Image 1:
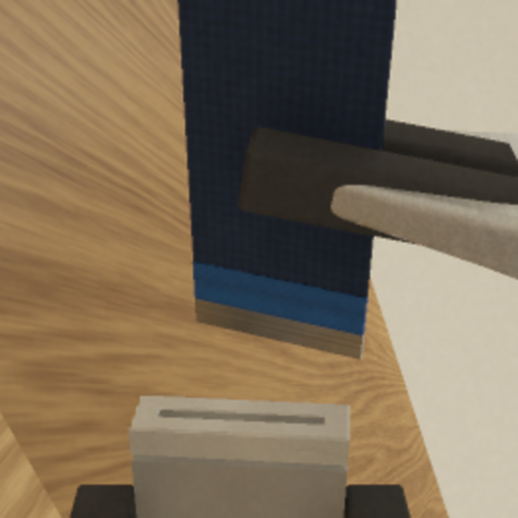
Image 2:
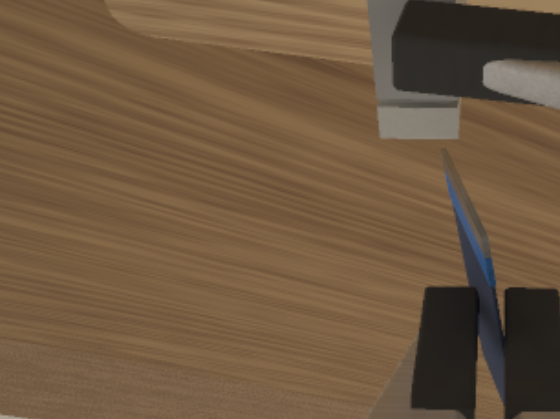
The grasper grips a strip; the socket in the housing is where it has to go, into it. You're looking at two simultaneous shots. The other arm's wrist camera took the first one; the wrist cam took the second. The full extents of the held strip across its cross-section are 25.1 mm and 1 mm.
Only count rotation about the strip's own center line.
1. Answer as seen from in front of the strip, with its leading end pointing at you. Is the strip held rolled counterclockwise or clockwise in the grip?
counterclockwise

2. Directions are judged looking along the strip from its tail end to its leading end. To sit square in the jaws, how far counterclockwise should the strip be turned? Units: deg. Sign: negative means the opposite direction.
17.3

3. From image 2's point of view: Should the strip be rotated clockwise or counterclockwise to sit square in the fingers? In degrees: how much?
17.3 deg clockwise
